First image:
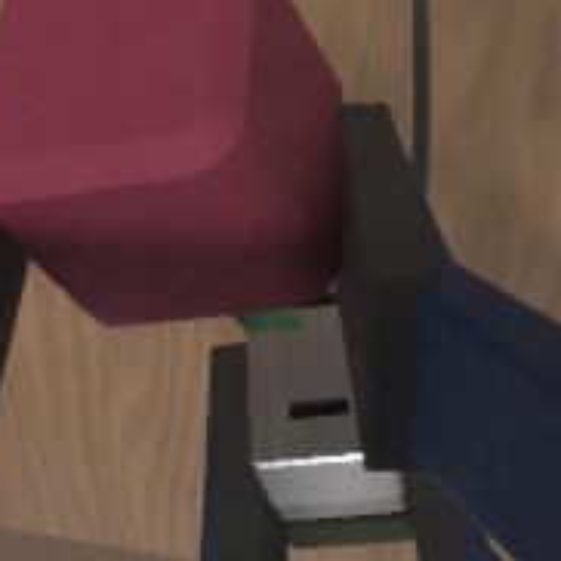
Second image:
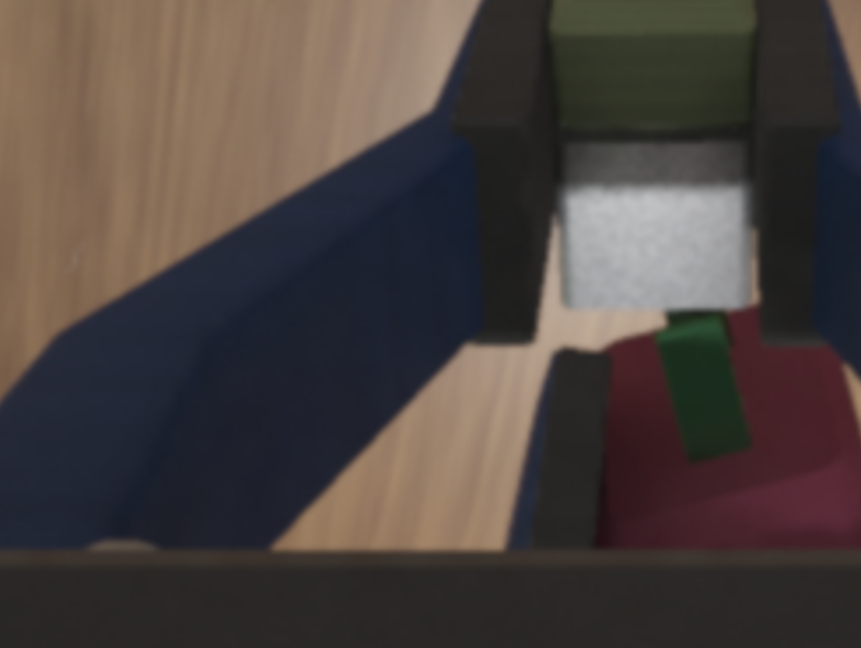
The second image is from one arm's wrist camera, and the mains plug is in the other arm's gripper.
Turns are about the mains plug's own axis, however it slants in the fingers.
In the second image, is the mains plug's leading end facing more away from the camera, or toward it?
Toward
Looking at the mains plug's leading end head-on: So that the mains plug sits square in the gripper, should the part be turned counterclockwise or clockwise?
Clockwise
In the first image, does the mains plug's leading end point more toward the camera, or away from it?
Away
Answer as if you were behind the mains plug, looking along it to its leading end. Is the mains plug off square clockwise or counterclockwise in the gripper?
Clockwise
